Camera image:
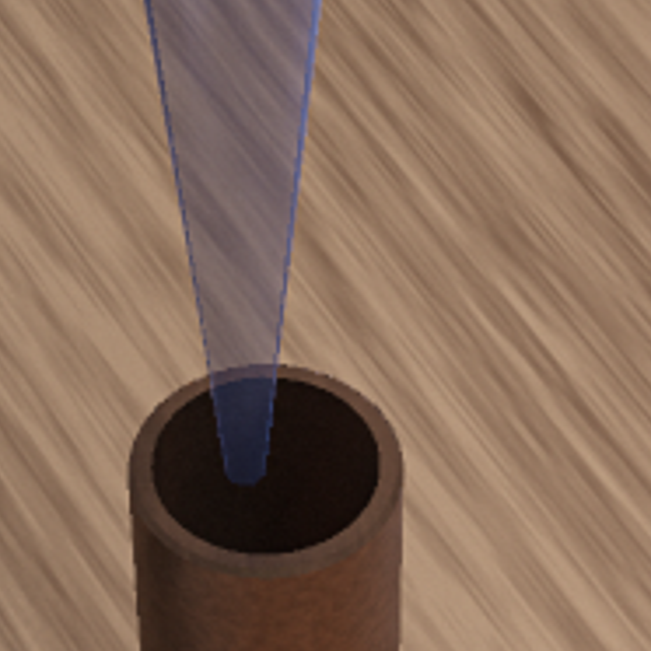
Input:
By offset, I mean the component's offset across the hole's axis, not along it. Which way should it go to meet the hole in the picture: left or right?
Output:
Right
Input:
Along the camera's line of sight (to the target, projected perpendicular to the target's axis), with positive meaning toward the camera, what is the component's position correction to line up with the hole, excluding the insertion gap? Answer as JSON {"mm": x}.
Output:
{"mm": -1.2}
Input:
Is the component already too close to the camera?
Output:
Yes
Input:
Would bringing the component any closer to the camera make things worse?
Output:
Yes
